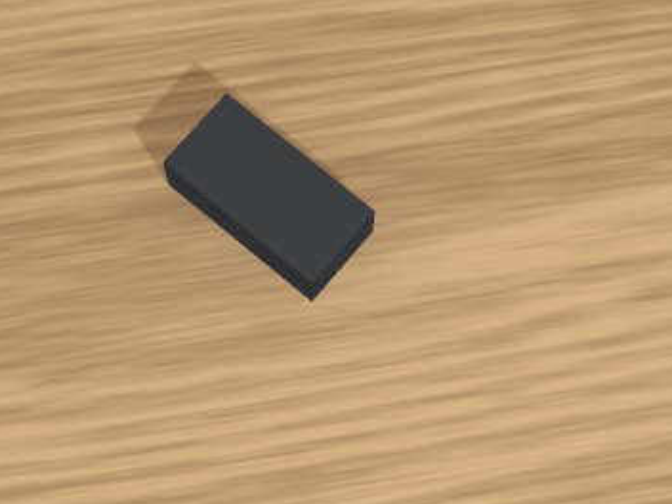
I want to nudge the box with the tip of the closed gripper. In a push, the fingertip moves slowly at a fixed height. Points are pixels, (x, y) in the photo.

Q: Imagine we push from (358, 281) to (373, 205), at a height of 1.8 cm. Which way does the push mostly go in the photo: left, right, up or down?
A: up

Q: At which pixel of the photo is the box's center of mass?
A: (269, 197)

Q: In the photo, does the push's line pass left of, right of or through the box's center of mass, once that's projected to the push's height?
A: Right of it

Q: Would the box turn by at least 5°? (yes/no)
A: yes
